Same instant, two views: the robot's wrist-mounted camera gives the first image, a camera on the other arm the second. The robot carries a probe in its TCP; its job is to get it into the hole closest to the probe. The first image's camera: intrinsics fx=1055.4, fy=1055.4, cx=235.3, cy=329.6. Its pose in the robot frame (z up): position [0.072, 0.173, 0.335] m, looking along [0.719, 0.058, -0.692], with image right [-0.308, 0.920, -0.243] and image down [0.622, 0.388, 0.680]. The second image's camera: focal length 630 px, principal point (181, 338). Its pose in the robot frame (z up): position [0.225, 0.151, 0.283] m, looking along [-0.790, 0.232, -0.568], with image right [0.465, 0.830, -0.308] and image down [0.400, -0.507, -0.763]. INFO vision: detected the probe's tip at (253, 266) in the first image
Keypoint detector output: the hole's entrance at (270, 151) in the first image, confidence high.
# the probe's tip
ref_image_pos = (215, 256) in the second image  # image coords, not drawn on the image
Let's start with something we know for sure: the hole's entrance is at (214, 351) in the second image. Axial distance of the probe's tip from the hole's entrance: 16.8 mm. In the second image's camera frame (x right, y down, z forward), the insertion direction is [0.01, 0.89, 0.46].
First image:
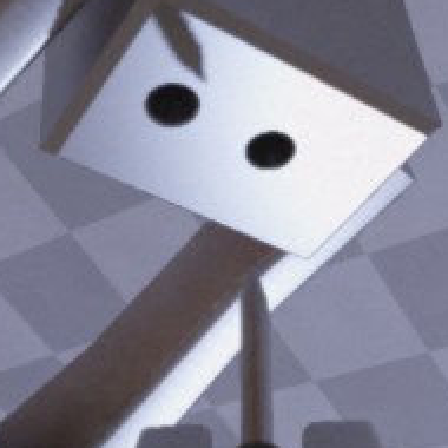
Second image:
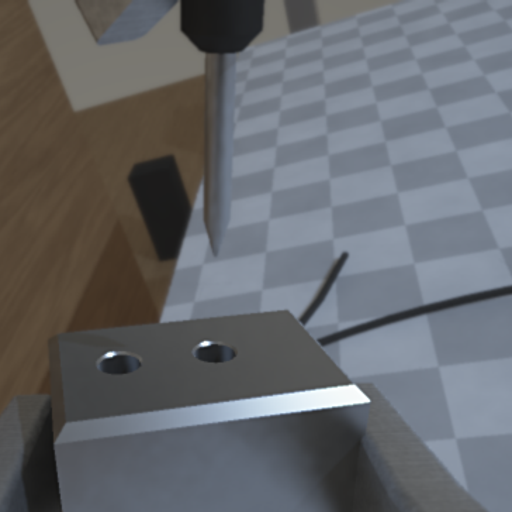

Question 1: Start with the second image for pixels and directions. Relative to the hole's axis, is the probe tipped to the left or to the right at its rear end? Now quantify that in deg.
right, 1 deg

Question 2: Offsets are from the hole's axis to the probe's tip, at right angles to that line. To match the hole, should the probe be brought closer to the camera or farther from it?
Farther

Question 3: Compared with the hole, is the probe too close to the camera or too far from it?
Too close

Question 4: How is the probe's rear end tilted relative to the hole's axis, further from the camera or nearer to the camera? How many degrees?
nearer, 6 deg

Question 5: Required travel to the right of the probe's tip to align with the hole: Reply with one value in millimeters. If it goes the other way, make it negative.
0

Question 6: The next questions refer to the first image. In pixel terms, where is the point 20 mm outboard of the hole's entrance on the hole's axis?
(287, 266)

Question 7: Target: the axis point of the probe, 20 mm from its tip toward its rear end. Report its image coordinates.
(256, 412)

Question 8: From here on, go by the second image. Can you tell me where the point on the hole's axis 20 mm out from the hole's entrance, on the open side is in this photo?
(216, 221)

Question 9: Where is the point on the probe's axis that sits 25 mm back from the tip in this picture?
(221, 49)

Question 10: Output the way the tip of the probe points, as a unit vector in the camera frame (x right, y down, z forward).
[0.01, 0.84, 0.55]

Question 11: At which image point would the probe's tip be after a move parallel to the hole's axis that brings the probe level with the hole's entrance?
(214, 367)

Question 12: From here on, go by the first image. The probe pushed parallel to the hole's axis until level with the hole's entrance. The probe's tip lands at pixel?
(241, 171)

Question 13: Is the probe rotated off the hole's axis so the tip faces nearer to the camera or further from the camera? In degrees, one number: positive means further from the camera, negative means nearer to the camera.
-4

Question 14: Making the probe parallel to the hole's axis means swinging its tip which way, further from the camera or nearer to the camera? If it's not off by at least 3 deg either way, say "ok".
further
